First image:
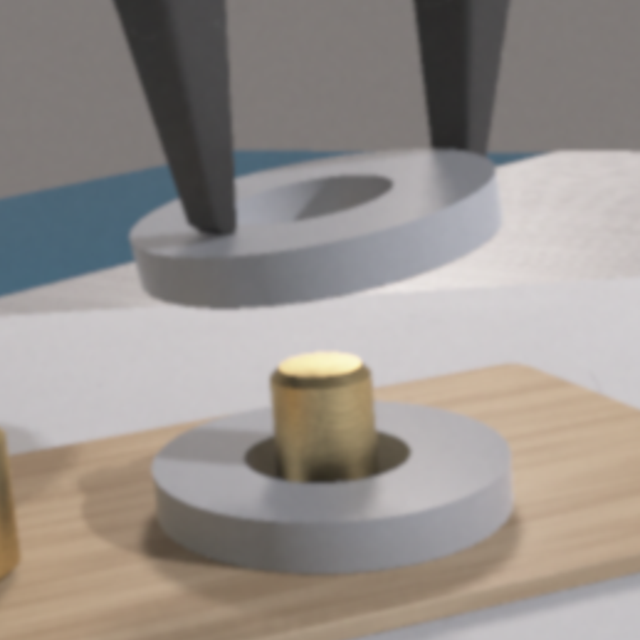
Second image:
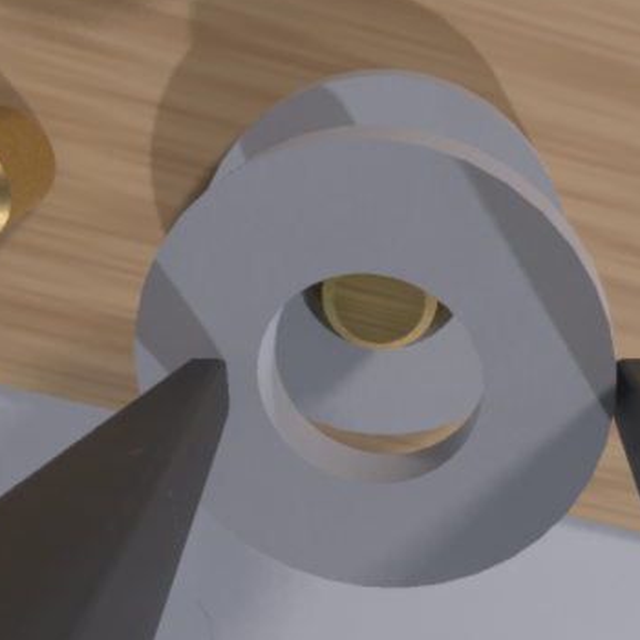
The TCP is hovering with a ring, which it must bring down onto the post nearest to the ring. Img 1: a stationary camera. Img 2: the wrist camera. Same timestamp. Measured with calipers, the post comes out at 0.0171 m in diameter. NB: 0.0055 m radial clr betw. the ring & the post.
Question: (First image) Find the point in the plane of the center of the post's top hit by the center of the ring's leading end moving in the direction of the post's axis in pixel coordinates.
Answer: (325, 364)

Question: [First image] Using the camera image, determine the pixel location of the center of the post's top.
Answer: (319, 364)

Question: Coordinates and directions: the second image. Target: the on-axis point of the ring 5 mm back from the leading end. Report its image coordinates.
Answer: (373, 372)

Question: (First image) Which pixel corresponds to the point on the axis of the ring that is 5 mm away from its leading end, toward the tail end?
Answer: (310, 217)

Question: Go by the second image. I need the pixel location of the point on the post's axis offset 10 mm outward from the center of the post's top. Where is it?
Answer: (377, 325)

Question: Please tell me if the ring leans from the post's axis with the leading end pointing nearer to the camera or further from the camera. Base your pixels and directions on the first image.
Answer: Further

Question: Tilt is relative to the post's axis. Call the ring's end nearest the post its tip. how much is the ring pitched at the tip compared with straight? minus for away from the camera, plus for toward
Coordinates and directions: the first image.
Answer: -5°

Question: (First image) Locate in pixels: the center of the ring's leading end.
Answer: (316, 246)

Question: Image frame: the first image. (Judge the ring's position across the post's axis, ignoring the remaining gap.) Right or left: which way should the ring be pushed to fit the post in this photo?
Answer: It should be pushed to the left.

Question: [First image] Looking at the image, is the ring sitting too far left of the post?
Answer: No

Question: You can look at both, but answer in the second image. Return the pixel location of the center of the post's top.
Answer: (379, 300)

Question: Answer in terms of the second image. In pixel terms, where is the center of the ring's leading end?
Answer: (380, 357)

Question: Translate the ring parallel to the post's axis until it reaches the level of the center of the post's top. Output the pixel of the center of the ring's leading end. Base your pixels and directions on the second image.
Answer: (385, 305)

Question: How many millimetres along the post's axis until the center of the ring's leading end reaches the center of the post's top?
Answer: 20 mm

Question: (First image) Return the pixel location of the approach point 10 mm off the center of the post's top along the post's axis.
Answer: (314, 306)

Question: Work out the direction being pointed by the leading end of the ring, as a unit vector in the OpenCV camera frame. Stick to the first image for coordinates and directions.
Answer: [0.22, 0.95, 0.22]

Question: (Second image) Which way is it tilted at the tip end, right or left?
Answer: right
